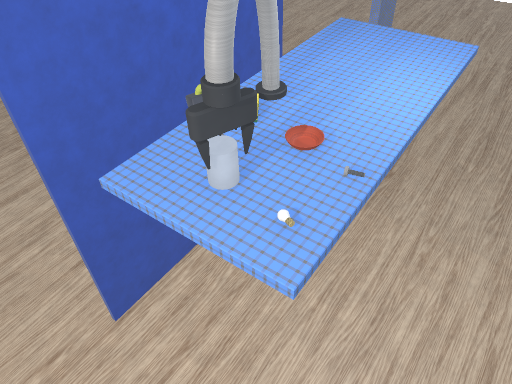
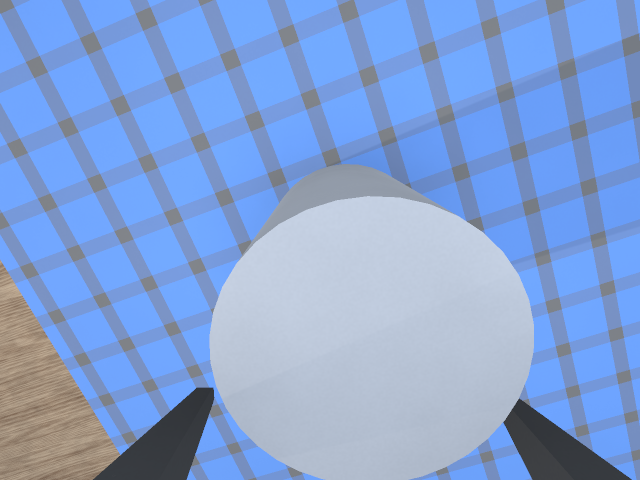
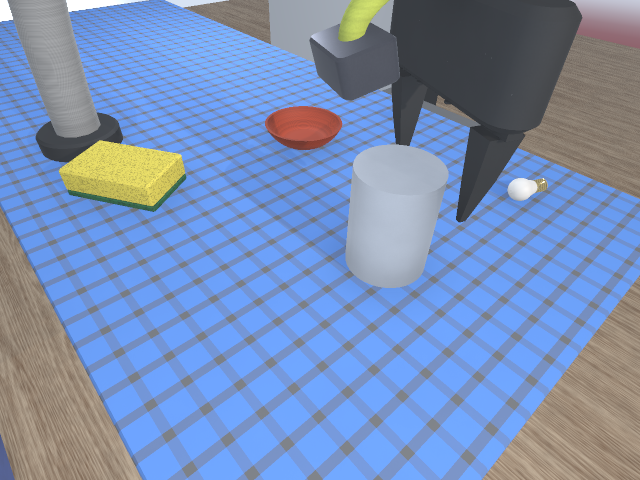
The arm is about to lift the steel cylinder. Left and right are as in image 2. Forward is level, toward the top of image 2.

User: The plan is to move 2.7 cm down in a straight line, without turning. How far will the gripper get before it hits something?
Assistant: All the way
